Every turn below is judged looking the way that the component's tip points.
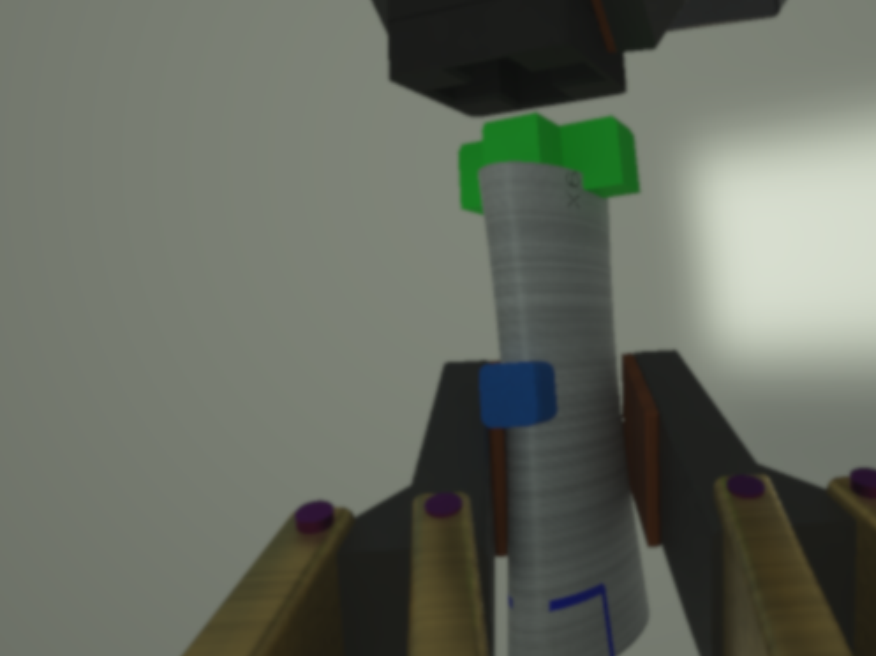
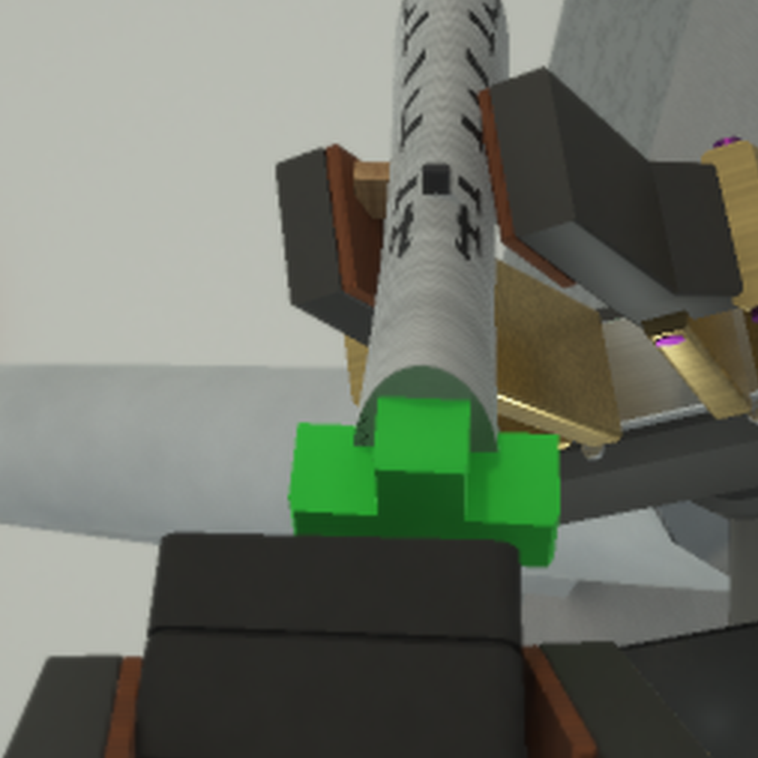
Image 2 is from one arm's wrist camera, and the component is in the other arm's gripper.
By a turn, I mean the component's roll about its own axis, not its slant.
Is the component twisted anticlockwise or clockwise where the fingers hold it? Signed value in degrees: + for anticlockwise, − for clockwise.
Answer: 26
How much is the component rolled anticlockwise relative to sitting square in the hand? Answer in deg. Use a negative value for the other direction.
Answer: 26
